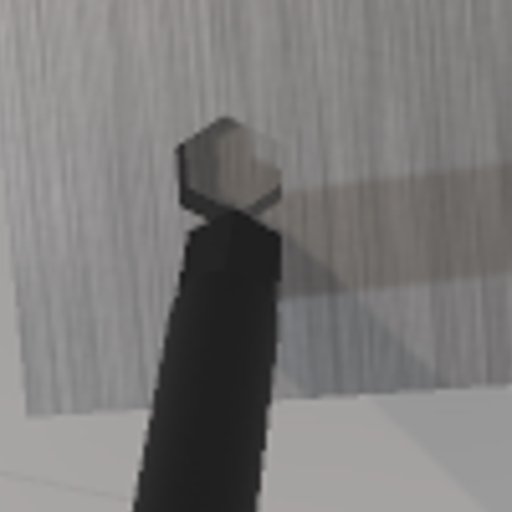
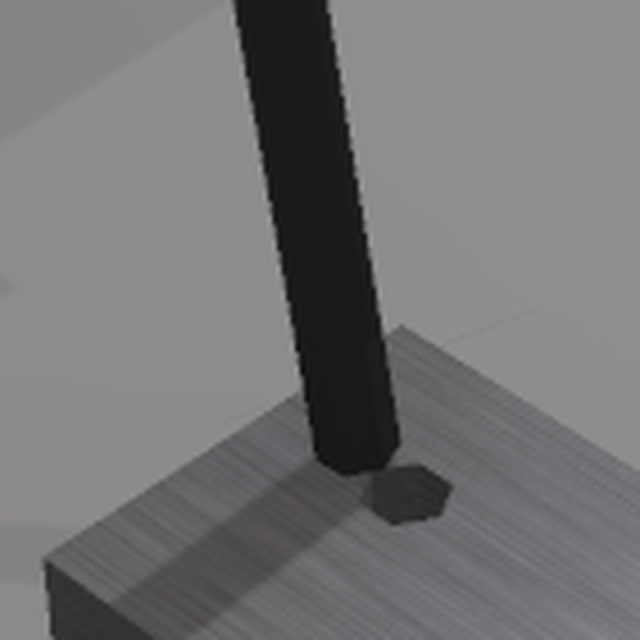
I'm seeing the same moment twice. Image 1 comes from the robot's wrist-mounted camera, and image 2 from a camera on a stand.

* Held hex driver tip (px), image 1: (234, 255)
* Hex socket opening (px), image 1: (228, 174)
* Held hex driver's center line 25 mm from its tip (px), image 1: (207, 432)
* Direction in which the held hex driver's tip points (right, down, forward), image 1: [0.00, -0.39, 0.92]
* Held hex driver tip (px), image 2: (359, 456)
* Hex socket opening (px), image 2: (406, 494)
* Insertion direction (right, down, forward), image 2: [0.07, 0.75, 0.66]
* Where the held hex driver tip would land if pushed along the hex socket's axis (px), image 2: (359, 463)
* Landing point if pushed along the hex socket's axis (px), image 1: (235, 253)

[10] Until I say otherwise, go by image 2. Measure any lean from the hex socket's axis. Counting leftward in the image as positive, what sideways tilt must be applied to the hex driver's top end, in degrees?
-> -7°

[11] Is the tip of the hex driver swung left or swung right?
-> It's swung right.

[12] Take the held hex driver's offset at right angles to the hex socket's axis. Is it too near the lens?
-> No

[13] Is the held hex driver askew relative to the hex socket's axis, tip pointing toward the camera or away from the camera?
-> Toward
